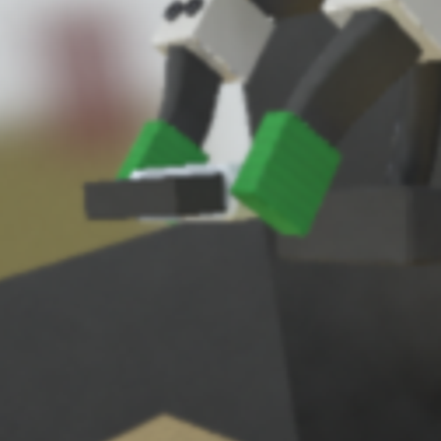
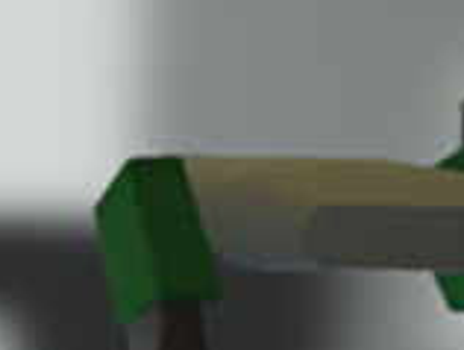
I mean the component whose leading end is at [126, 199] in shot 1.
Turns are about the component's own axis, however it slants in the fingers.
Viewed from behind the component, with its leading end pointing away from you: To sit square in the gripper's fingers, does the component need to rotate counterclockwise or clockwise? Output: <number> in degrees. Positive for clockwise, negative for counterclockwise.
-3
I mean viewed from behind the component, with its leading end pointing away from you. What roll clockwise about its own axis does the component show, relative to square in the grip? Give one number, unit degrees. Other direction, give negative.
3
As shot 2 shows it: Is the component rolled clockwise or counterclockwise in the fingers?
Clockwise
